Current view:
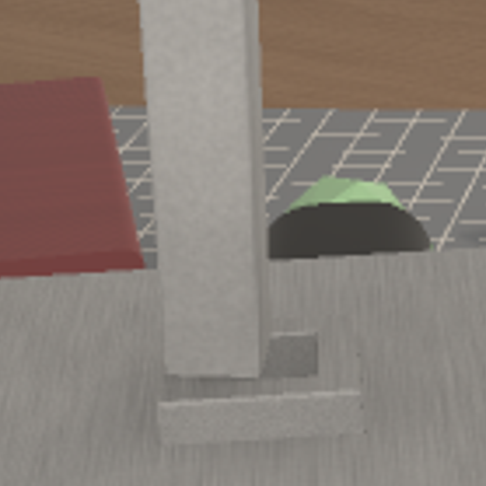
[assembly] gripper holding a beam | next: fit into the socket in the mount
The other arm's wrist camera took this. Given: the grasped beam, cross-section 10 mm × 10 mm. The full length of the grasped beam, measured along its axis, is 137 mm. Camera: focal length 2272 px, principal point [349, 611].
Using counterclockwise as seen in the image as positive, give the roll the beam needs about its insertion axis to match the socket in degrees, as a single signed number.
7
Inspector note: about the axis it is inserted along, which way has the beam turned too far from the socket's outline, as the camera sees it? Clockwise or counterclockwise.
clockwise
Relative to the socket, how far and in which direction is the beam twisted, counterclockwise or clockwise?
It's twisted 7° clockwise.
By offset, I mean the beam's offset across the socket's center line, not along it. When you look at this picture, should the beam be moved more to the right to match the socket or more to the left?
right
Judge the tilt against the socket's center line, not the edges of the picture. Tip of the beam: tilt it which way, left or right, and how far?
2° to the right
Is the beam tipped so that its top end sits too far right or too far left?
right
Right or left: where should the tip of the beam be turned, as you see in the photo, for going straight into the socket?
right
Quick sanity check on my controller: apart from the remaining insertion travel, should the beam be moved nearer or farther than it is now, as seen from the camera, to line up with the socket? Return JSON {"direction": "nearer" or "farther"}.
{"direction": "farther"}
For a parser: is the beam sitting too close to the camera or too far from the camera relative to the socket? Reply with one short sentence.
It is too close to the camera.
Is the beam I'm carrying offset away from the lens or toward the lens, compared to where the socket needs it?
It's offset toward the lens.
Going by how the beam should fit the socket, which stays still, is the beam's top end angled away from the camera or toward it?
The top end is angled 6 degrees toward the camera.
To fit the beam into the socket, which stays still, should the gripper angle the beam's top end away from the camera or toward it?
Angle the top end 6 degrees away from the camera.
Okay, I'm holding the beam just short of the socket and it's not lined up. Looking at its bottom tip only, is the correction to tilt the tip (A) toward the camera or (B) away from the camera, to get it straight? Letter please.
A
